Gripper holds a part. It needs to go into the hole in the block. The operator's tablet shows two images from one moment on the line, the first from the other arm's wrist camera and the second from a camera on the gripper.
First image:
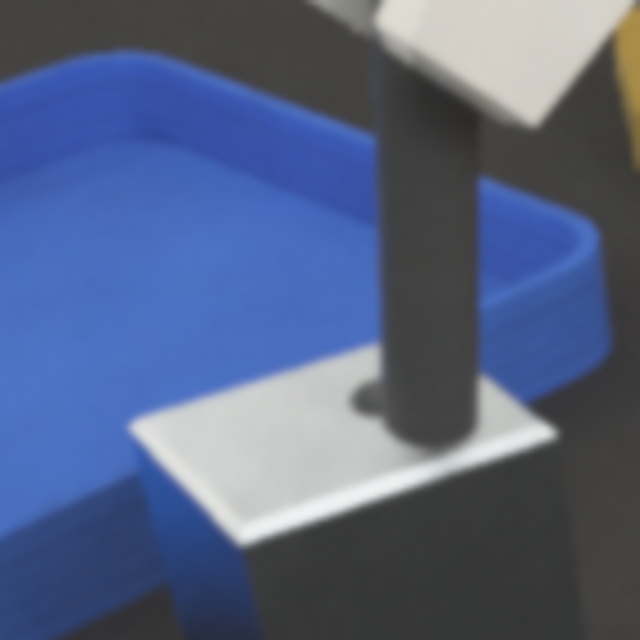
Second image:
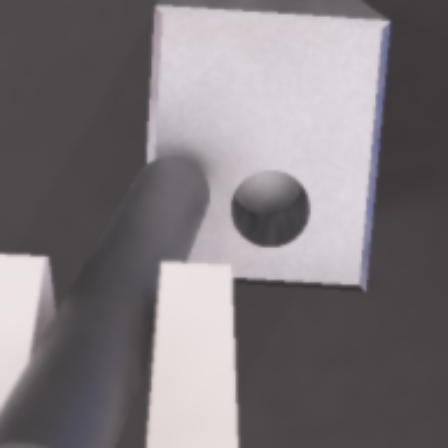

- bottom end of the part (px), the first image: (430, 427)
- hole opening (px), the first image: (396, 396)
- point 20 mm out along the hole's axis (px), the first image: (364, 221)
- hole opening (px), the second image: (270, 209)
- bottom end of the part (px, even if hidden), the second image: (172, 192)
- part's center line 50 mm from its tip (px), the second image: (93, 355)
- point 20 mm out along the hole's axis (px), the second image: (275, 246)
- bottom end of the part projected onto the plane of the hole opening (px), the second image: (173, 188)
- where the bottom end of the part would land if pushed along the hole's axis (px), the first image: (434, 447)
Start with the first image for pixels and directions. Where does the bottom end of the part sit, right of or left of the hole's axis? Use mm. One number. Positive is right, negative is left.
3.0
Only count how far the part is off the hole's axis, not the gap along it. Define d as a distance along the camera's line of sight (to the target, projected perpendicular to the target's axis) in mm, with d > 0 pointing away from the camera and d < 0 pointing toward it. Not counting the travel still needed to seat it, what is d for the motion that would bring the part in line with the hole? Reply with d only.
12.8
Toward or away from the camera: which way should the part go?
Away from the camera
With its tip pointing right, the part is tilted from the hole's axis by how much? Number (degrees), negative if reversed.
-8.0
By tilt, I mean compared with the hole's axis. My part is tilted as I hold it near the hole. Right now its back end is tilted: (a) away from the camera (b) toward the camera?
b
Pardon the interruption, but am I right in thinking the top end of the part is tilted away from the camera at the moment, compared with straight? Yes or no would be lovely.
No
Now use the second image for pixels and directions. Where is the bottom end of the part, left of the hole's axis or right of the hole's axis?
left
